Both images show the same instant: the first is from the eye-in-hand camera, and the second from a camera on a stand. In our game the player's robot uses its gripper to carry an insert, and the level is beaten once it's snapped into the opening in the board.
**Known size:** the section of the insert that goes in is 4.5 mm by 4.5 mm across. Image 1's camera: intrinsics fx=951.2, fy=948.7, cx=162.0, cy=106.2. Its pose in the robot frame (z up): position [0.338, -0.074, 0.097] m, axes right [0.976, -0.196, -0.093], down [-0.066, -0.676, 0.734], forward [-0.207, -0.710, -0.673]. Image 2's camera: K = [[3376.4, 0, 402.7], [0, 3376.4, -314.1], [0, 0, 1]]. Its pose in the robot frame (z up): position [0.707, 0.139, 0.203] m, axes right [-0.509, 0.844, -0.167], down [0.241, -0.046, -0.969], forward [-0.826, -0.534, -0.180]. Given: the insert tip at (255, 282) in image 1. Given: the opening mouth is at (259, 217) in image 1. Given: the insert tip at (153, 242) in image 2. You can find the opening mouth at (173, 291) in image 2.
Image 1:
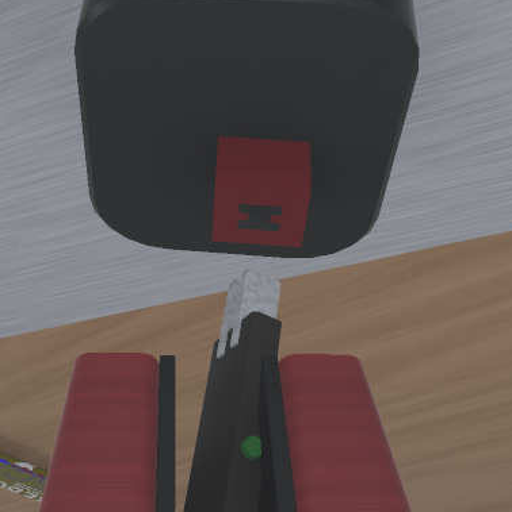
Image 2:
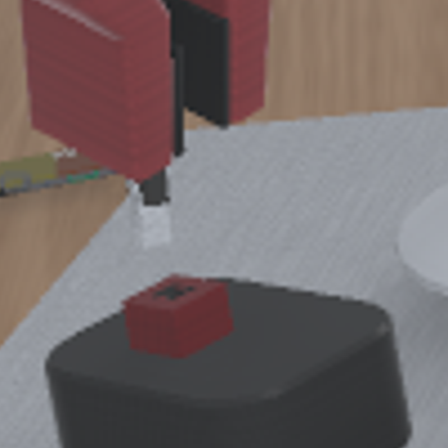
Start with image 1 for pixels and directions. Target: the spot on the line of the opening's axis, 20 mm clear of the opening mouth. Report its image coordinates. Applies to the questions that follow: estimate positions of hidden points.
(254, 368)
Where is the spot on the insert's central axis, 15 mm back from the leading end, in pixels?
(236, 400)
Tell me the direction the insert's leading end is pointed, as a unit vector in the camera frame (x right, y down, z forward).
[0.20, -0.73, 0.66]
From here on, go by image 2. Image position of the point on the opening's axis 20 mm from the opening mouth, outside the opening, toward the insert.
(149, 167)
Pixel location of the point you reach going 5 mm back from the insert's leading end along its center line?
(149, 210)
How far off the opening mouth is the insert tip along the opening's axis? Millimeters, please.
8 mm
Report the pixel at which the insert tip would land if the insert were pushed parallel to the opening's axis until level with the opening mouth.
(162, 289)
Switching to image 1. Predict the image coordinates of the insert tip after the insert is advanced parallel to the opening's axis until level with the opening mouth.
(256, 230)
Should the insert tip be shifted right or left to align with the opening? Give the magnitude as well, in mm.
0 mm
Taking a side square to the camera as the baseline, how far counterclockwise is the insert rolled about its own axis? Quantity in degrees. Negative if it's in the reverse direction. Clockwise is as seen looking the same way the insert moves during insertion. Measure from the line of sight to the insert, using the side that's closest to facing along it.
-24
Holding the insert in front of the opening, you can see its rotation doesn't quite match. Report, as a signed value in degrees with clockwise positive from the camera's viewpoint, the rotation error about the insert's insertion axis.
+25 degrees
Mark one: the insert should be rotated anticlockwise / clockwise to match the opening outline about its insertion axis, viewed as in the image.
anticlockwise
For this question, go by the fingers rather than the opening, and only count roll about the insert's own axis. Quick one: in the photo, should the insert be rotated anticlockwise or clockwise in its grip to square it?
It should be rotated anticlockwise in its grip.
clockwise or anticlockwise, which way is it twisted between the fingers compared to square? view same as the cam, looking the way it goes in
clockwise
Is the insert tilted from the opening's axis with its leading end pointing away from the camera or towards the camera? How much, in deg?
0°
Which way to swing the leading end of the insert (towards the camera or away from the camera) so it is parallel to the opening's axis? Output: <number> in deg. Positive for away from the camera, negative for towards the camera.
0
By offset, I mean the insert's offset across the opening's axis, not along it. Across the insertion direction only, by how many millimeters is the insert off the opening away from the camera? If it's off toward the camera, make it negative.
+3 mm
